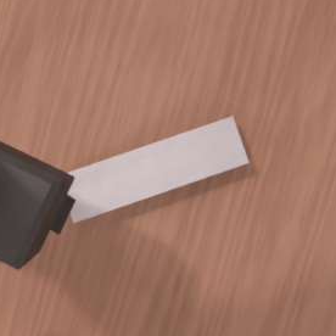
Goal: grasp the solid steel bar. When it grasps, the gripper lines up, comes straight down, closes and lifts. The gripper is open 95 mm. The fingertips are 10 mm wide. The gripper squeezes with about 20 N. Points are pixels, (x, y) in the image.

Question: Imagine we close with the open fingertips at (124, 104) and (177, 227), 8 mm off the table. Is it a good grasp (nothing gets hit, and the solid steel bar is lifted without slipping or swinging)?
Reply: Yes.
